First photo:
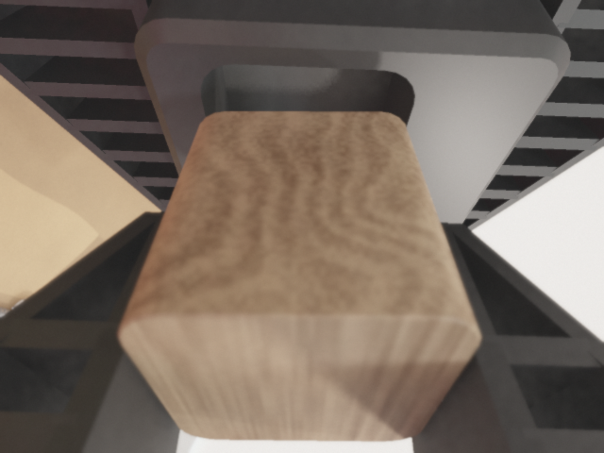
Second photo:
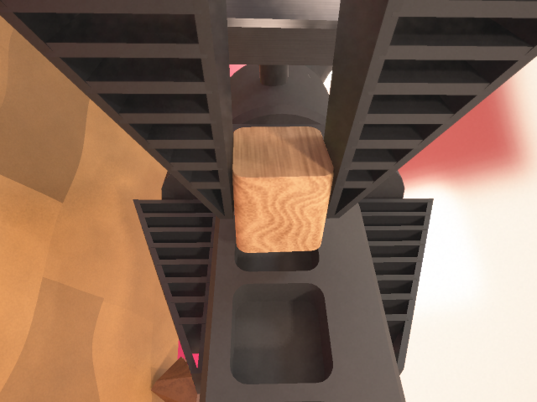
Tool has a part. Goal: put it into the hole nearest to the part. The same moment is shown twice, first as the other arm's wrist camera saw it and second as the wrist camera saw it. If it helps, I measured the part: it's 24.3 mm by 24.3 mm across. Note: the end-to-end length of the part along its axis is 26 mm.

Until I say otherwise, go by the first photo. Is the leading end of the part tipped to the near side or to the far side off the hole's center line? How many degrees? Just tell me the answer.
Far side, 12°

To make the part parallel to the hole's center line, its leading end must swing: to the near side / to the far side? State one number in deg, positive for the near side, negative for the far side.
12

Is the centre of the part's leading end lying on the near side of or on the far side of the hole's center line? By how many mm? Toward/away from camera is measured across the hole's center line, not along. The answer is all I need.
Far side, 1 mm

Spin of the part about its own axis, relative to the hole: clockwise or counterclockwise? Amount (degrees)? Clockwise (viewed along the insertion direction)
Counterclockwise, 2°

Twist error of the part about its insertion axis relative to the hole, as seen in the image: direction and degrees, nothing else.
counterclockwise 2°

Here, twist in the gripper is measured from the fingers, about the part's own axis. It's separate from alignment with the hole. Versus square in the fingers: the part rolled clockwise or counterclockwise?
Counterclockwise
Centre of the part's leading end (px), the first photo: [302, 196]
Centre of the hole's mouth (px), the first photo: [305, 150]
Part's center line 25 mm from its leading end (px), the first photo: [299, 386]
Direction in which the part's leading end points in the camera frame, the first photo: [0.01, -0.70, 0.71]
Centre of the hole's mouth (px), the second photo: [276, 234]
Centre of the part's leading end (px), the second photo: [276, 222]
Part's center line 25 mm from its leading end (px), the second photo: [280, 151]
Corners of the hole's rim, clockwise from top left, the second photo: [236, 202], [312, 202], [321, 270], [233, 271]
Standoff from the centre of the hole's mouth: 8 mm
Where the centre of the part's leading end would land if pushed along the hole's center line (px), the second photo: [275, 235]
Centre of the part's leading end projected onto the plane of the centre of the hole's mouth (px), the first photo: [303, 153]
